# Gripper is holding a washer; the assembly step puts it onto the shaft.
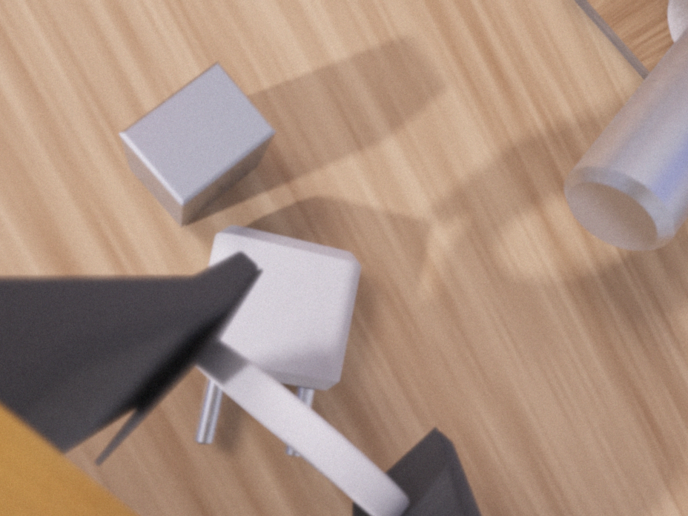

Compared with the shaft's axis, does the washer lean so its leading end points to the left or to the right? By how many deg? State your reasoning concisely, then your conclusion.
Leading end at x=305, y=417
10 mm back along its center line: x=261, y=472
If it were straight, that would be at x=260, y=471
The difference has a component of 1.4 px to the right
At about 6.88 px/mm, that's 1.4 / 6.88 = 0.2 mm
Its rear end leans asin(0.2 / 10) = 1° that way, so its leading end points to the left
So: left, 1 degree
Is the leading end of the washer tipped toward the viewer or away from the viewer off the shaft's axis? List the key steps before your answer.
If it were straight, the washer would be seen about 89° from end-on
It's seen about 86° from end-on
Its rear end leans 89 - 86 = 3° toward the viewer, so its leading end points away from the viewer
So: away
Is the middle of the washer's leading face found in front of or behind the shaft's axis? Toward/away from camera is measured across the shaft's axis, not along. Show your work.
Leading end at x=305, y=417, shaft at x=610, y=217
Gap along the axis ≈ 65.4 mm
Pushed straight on, it lands at x=553, y=120
Its miss has a component of 46.8 px toward the viewer
Scale that way ≈ 3.24 px/mm
Offset = 46.8 / 3.24 = 14.4 mm
So: in front
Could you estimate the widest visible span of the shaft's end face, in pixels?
100 px
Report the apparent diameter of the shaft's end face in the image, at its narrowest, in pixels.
52 px
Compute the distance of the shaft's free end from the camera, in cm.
12.8 cm
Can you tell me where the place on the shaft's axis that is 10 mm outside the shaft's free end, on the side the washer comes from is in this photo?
x=581, y=255
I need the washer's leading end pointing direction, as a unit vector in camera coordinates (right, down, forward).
[0.62, -0.74, 0.27]
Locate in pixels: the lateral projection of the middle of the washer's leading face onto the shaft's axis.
x=396, y=497
